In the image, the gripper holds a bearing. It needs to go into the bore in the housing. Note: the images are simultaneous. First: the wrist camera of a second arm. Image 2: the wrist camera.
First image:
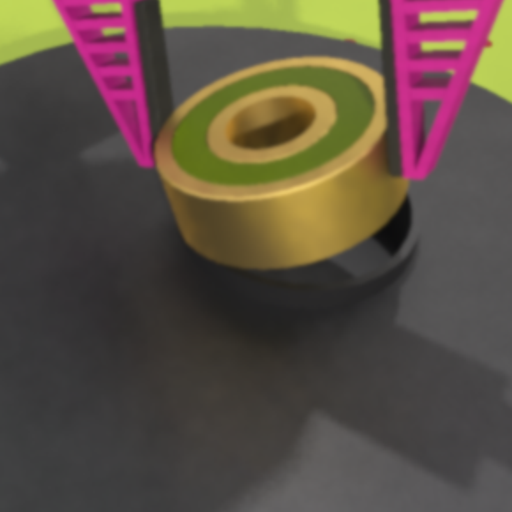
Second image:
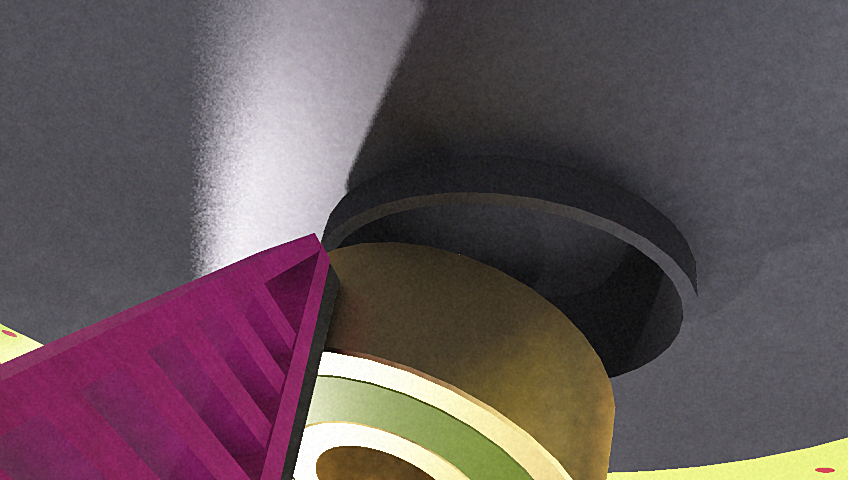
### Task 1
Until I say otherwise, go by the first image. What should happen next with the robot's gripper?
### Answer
Swing the bearing's back end 18° right and 3° towards the camera, pivoting on its leading end. Shift the bearing 1.7 mm right and 6.6 mm away from the camera. Then push it straight in.
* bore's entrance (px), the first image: (297, 201)
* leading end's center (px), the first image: (289, 190)
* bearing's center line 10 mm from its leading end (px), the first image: (276, 144)
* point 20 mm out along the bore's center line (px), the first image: (308, 116)
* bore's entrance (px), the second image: (495, 314)
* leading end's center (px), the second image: (433, 382)
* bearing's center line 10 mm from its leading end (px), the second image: (402, 455)
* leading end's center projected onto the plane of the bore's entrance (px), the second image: (444, 319)
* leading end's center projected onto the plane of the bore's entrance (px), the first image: (284, 224)
